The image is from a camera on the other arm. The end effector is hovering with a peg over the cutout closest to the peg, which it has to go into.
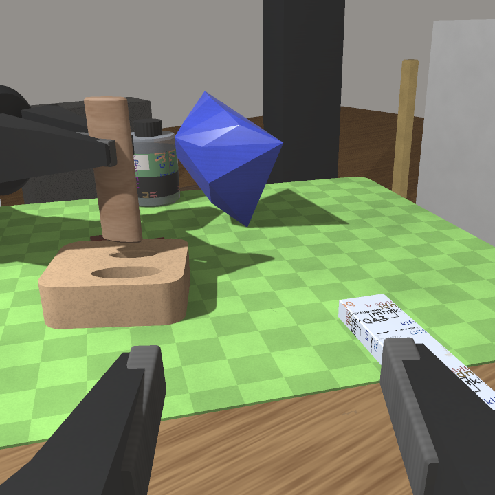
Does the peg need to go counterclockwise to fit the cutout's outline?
Yes

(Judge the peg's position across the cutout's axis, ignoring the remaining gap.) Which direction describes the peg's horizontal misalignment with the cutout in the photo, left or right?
Left

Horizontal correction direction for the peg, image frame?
right
